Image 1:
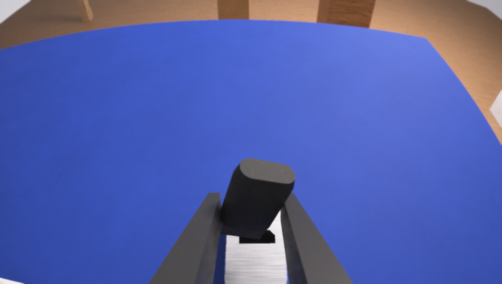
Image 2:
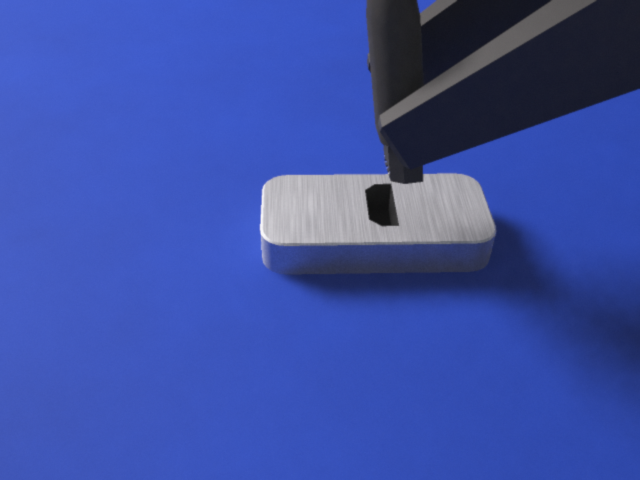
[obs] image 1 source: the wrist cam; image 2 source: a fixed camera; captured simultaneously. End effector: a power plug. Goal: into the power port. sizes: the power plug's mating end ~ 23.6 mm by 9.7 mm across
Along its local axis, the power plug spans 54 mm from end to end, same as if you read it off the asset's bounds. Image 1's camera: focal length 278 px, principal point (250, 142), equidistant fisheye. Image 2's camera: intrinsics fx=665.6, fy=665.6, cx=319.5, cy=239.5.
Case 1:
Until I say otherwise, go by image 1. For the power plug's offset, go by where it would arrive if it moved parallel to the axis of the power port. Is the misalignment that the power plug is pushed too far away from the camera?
No
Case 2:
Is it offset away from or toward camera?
Toward
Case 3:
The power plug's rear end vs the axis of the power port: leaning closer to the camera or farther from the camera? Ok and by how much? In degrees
7 degrees farther
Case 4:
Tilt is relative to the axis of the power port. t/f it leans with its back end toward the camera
false
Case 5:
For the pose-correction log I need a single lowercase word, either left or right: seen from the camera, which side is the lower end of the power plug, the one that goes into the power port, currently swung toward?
left
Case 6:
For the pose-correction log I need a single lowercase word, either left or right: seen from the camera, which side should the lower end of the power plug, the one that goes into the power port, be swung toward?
right
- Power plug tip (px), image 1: (240, 229)
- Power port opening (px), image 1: (257, 236)
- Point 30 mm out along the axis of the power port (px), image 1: (258, 217)
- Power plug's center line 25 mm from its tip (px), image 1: (251, 206)
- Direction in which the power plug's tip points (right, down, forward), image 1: [-0.26, 0.72, 0.64]
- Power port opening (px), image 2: (381, 204)
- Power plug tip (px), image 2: (402, 170)
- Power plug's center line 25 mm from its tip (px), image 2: (397, 92)
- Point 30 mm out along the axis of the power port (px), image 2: (387, 130)
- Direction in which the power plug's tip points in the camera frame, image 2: [0.12, 0.89, 0.44]
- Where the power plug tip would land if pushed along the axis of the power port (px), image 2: (396, 223)
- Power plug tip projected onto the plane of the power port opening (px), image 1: (241, 242)
